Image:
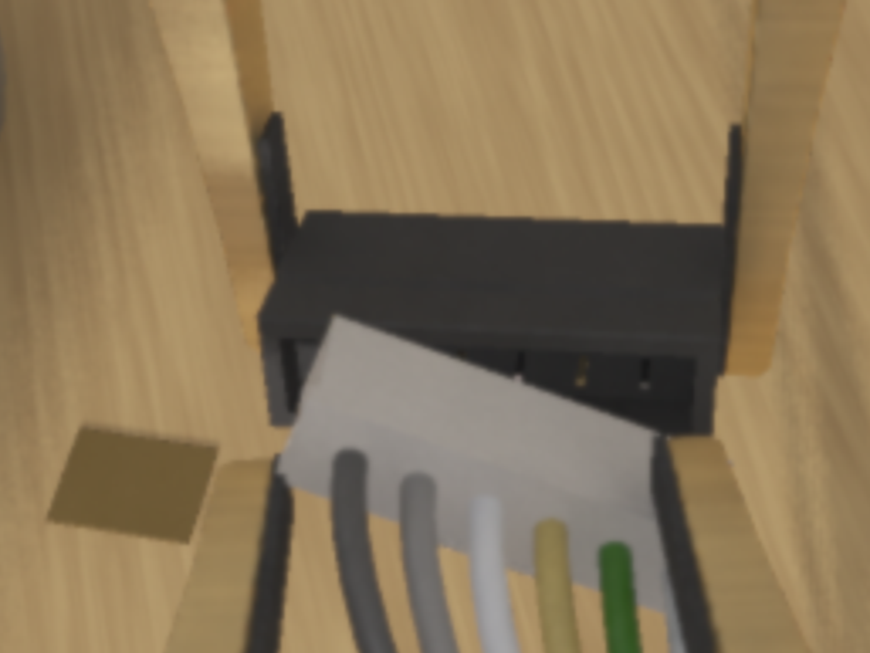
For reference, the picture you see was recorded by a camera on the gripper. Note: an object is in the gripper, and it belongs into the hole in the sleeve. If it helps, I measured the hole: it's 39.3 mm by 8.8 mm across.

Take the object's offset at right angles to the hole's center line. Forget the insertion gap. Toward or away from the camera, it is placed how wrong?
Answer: Too much toward the camera
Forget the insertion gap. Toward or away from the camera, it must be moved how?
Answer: Away from the camera
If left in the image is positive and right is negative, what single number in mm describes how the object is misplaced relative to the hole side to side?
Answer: -3.9 mm
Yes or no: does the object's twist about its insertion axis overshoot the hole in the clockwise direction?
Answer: Yes
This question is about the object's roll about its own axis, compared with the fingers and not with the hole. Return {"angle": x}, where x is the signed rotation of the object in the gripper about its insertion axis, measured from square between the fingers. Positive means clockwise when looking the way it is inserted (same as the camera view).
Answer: {"angle": 25}
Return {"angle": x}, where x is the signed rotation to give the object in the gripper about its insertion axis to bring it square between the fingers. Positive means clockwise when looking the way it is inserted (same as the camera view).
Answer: {"angle": -25}
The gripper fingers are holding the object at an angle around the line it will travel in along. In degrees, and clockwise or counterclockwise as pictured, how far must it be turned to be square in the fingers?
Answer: 25 degrees, counterclockwise
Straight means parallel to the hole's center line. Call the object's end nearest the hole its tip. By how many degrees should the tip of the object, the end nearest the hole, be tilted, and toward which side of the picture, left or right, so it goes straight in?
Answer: 5° to the right
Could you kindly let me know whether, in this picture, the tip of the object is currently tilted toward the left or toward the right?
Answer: The tip is tilted toward the left.
